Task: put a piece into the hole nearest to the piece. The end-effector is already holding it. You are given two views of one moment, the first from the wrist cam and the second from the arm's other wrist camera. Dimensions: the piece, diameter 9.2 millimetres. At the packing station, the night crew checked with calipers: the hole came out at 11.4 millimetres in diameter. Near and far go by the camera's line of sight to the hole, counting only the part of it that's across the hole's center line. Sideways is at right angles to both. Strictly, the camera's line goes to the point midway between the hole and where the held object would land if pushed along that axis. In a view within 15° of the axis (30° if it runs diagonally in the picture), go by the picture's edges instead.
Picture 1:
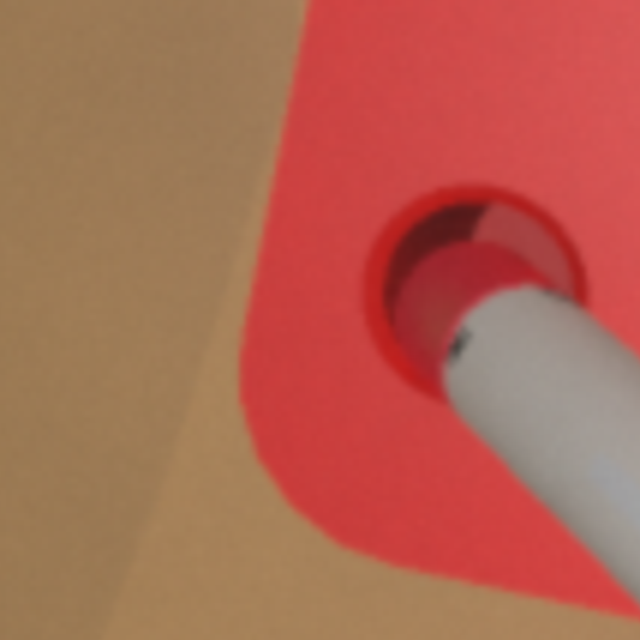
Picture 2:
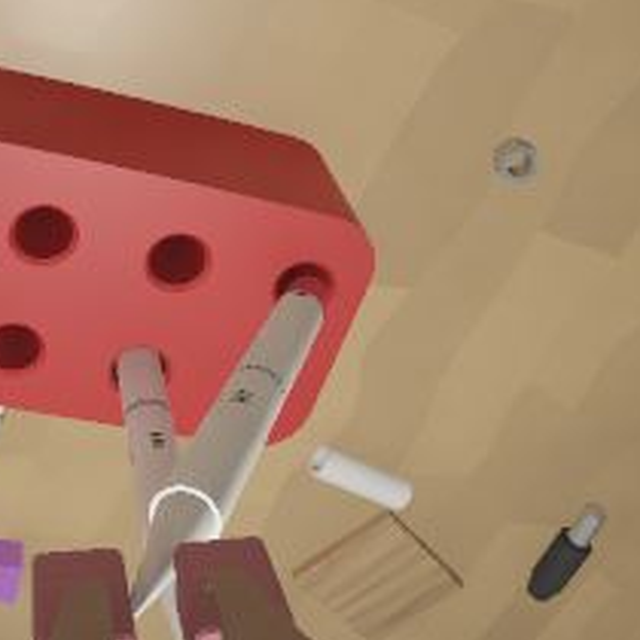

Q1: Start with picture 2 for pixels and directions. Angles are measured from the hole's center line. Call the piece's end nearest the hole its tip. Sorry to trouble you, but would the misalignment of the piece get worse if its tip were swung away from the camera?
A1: Yes

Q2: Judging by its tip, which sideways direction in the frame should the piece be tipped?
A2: Left

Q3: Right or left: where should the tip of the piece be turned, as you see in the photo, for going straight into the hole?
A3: left

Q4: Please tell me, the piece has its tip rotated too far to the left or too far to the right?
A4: Too far to the right.

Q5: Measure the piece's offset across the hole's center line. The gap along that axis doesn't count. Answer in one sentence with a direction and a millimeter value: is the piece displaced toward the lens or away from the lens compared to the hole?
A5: It is displaced 1 mm toward the lens.

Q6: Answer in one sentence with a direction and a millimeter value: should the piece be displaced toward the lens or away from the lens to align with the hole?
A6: It should be displaced 1 mm away from the lens.

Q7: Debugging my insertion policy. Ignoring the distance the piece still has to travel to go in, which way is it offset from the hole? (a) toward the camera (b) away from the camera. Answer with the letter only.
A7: a
